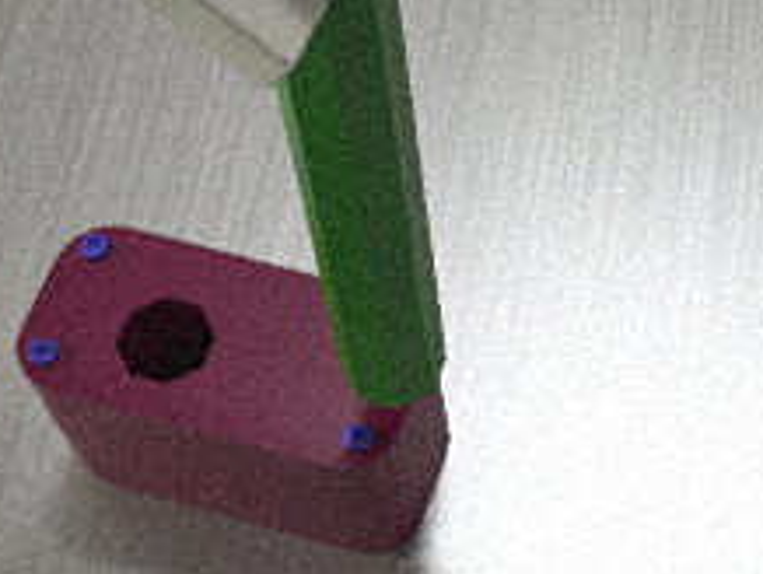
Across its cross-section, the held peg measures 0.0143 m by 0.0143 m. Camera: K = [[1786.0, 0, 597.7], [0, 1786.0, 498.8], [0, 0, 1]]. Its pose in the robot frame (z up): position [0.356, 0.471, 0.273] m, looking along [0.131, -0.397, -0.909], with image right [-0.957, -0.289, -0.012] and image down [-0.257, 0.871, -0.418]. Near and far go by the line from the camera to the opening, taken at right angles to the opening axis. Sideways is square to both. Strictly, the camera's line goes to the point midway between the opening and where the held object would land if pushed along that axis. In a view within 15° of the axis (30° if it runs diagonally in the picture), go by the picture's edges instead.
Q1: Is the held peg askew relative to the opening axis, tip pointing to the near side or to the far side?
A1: near side
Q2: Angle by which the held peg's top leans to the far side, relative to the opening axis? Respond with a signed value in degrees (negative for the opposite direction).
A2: 3
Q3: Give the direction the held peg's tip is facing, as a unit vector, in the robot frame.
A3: [-0.01, 0.06, -1.00]
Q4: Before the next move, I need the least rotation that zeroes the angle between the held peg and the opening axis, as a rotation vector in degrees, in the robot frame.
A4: [-4, 0, 0]
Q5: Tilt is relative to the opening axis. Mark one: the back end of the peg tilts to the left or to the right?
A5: right
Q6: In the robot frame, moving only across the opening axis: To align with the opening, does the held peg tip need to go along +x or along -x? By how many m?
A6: +x, 0.0392 m
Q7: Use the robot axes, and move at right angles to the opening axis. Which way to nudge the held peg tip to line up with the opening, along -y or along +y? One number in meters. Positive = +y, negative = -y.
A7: -0.0003
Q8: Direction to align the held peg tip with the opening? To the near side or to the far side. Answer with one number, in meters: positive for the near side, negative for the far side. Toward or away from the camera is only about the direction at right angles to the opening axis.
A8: -0.0243
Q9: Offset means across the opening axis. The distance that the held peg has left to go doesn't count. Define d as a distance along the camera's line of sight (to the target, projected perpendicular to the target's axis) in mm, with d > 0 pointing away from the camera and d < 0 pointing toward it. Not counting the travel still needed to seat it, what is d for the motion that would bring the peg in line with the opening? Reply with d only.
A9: 24.3
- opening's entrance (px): (165, 339)
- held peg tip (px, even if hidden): (394, 366)
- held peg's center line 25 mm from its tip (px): (376, 265)
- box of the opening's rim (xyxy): [117, 297, 214, 382]
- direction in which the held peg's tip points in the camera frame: [0.00, 0.47, 0.88]
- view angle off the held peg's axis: 33 degrees
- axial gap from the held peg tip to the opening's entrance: 0.0119 m
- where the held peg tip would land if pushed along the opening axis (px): (404, 404)
